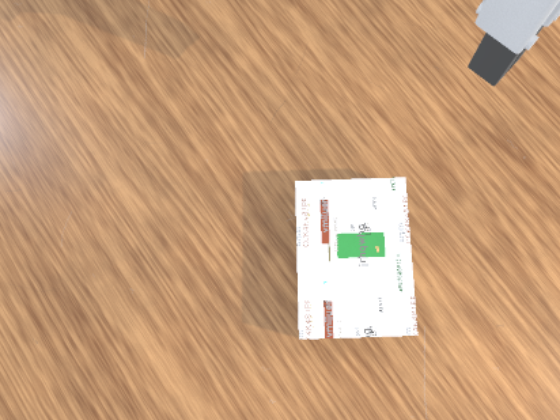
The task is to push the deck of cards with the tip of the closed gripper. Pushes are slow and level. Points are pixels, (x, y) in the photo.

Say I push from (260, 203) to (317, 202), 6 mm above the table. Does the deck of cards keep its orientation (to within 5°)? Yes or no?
No
